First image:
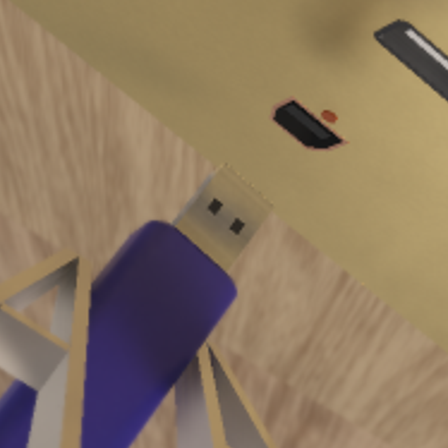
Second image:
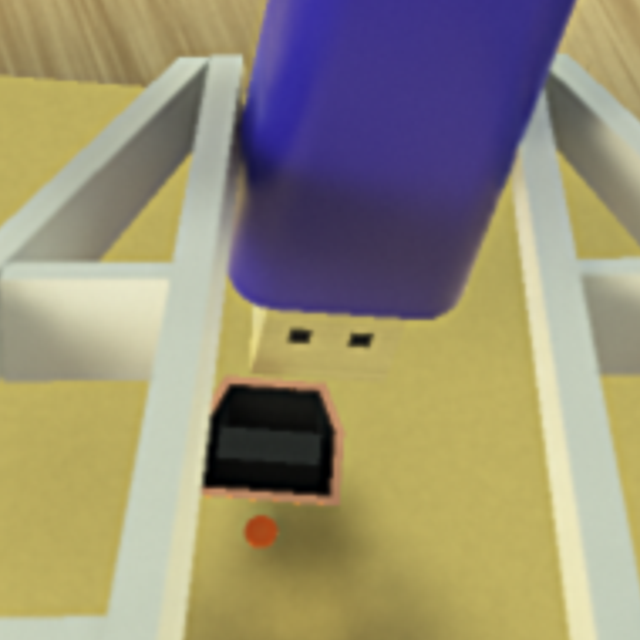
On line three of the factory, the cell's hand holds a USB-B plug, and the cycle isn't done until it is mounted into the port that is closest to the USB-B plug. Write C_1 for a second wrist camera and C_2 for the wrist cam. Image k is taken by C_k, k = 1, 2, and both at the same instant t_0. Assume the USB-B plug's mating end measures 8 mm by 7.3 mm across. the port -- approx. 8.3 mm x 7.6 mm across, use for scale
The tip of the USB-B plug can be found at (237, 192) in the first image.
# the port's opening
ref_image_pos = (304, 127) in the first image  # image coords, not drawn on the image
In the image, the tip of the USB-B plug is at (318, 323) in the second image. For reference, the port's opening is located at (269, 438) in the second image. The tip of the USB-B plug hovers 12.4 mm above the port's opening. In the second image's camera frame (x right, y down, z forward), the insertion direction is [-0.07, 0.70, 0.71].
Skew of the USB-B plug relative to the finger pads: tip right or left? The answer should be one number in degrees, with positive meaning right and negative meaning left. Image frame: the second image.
-9
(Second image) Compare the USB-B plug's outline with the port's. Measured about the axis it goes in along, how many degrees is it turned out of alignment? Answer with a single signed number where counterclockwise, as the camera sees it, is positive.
+4 degrees
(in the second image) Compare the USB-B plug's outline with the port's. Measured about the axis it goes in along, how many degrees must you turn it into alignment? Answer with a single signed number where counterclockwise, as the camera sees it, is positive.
-4 degrees
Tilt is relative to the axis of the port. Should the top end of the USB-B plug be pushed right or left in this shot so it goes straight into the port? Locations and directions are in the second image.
Left.
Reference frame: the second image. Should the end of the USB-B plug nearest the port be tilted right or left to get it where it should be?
right
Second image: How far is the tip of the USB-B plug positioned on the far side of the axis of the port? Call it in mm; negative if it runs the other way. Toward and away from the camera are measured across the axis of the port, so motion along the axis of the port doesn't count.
0.6
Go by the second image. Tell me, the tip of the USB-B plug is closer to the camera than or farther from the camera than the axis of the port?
farther
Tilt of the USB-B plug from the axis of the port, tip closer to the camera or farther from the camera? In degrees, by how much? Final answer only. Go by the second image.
7° farther
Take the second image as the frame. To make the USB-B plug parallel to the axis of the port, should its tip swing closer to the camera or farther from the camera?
closer
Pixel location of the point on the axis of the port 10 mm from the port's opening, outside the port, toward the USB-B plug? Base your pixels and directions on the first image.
(264, 188)
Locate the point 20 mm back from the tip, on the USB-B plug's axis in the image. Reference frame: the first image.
(146, 312)
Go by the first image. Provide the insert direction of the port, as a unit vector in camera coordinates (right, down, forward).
[0.52, -0.77, 0.36]
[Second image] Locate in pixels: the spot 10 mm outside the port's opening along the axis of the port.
(274, 351)
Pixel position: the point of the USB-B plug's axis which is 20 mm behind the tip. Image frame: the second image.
(366, 160)
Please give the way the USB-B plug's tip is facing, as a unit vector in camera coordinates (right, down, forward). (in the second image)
[-0.17, 0.60, 0.79]
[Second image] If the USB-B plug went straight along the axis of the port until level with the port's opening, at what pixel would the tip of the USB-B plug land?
(310, 432)
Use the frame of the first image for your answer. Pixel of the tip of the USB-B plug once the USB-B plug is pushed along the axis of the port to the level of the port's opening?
(286, 115)
